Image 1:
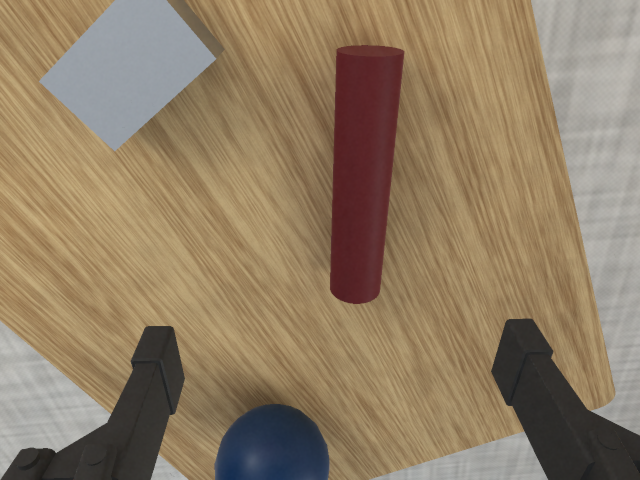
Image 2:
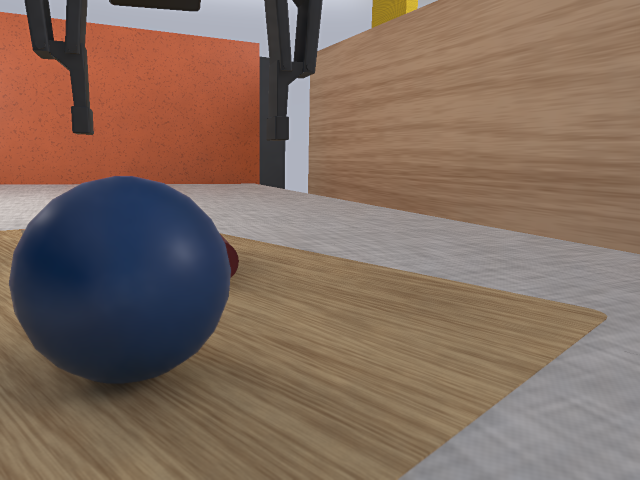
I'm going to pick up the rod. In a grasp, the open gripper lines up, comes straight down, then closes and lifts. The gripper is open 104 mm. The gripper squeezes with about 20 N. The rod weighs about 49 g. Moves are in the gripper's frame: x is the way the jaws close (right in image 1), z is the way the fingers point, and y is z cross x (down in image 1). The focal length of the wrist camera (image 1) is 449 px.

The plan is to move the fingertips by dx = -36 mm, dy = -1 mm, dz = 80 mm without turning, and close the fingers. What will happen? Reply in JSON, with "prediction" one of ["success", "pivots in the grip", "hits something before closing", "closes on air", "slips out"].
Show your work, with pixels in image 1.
Open fingertips: [141, 227] and [361, 224]
Their height above the table: 4 mm
Way in: a finger hits the rod at [369, 226].
Answer: {"prediction": "hits something before closing"}

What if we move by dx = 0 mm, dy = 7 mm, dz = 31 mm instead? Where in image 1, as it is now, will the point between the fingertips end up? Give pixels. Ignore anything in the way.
[334, 304]

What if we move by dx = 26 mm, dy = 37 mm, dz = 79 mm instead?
[376, 289]

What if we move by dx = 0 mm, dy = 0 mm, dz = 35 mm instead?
[334, 284]

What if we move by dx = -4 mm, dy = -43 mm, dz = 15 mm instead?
[326, 212]
